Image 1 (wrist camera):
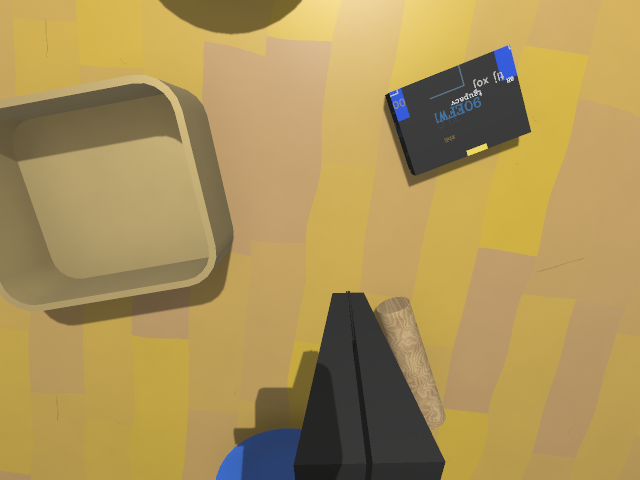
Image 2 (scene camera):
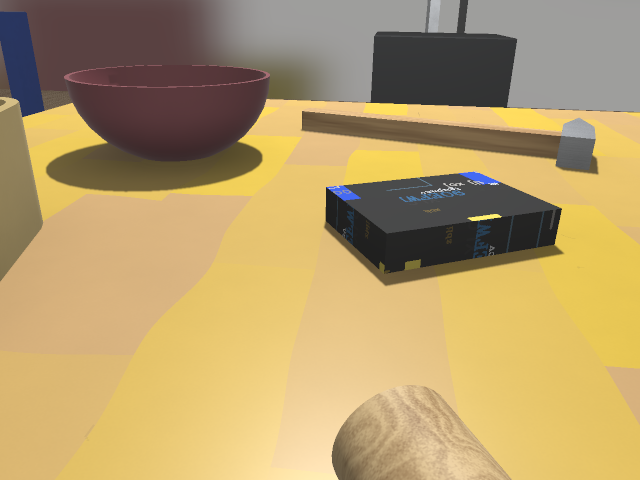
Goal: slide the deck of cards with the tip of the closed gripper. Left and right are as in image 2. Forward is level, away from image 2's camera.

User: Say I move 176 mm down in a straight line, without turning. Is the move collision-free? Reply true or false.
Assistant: true
